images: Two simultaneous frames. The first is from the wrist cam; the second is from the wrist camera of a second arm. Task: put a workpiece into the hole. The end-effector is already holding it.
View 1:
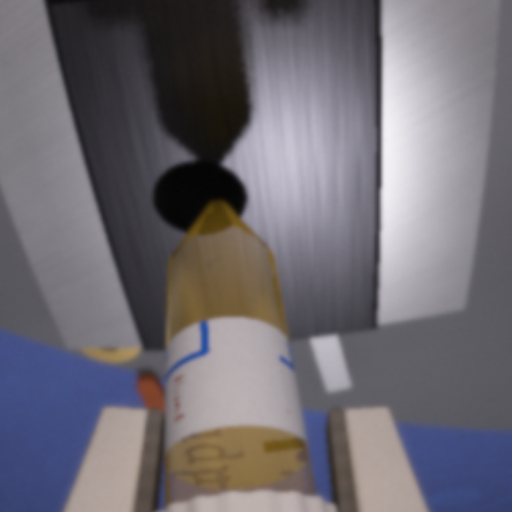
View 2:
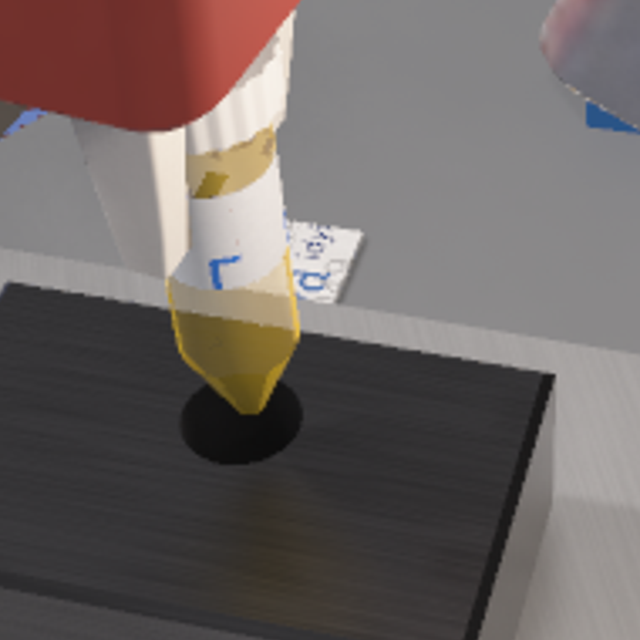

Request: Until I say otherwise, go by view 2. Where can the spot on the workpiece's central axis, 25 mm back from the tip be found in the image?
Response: (229,278)
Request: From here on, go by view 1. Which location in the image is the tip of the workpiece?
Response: (217,210)
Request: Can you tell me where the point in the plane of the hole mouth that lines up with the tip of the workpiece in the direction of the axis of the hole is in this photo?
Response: (218,182)
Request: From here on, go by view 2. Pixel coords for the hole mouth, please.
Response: (241,418)
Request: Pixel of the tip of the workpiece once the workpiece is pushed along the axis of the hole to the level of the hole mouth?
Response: (255,442)
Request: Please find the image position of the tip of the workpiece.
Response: (250,403)
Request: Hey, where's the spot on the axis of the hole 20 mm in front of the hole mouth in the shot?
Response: (227,319)
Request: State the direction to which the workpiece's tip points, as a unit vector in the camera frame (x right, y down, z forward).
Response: [0.00, 0.72, 0.70]
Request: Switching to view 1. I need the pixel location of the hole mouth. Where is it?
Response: (199,199)
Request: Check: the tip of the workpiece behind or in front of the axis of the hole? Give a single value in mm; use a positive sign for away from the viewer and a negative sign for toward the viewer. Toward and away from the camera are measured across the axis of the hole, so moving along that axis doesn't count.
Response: -3.9
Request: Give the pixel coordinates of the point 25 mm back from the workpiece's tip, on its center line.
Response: (225,321)
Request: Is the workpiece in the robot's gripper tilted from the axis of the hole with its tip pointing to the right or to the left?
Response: left
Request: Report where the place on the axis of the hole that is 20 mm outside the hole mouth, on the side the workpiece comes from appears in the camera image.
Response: (196,275)
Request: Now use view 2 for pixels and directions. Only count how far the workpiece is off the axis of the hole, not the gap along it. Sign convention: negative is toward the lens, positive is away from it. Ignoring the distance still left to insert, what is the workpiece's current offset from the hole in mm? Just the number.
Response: -4.8
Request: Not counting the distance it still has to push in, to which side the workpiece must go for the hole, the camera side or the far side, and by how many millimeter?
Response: To the far side, 4.8 mm.
